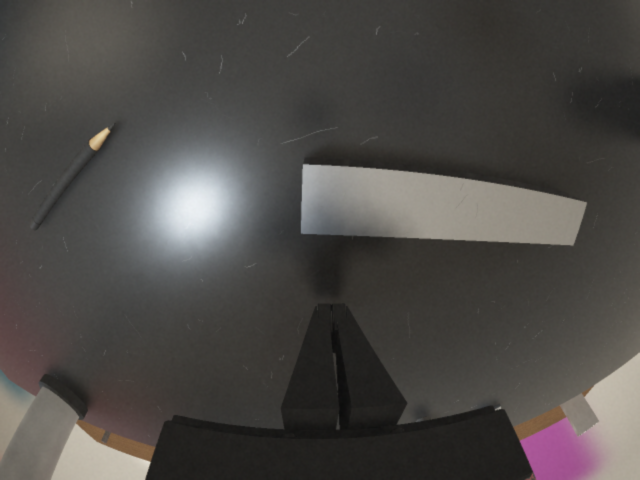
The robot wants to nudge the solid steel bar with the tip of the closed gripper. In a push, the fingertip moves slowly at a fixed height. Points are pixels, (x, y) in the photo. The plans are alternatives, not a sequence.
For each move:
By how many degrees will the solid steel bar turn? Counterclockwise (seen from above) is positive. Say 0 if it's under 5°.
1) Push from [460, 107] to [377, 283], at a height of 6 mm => 40
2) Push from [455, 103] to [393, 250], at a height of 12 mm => 29
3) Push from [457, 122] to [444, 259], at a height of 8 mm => 32
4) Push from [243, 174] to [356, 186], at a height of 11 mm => 0
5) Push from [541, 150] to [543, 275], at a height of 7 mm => -32
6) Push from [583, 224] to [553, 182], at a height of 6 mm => 9
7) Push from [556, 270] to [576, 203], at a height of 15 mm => 17
